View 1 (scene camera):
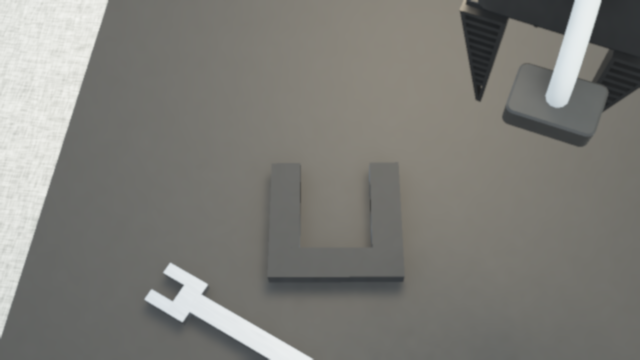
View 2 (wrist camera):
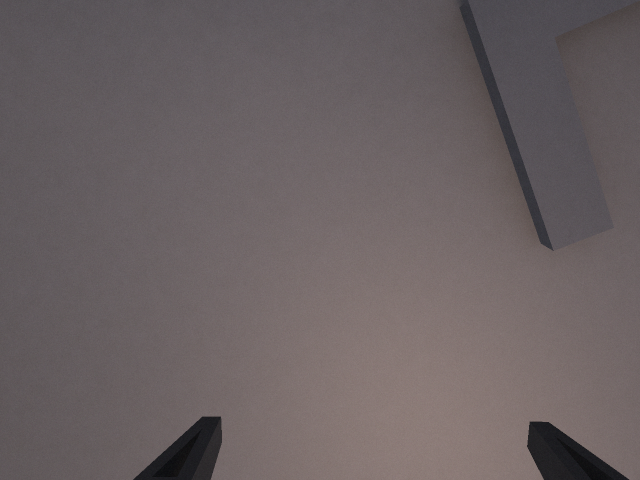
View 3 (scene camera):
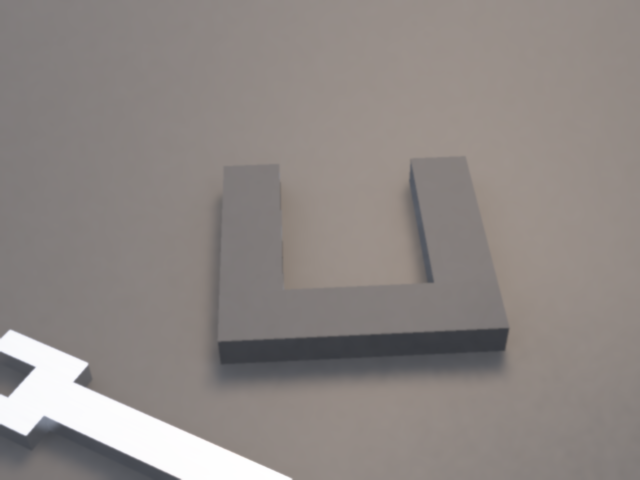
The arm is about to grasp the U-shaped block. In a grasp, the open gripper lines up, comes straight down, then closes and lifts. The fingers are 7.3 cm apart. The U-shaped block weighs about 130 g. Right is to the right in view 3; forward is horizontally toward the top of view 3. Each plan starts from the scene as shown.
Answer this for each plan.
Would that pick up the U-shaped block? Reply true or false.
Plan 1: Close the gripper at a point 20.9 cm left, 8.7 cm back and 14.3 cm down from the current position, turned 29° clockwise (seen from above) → false
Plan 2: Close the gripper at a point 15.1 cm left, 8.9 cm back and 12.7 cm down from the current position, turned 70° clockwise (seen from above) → false
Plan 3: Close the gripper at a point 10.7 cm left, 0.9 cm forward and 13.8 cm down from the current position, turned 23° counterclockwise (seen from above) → true
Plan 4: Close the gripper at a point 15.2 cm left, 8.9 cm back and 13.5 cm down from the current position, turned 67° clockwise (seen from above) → true
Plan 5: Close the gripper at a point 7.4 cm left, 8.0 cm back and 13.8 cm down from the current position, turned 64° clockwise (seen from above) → false
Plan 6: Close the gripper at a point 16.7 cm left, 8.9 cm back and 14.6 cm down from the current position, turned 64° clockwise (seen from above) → true
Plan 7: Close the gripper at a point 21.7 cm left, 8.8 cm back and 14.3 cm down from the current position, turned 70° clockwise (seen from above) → false
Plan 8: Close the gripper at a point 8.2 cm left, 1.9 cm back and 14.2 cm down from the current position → false
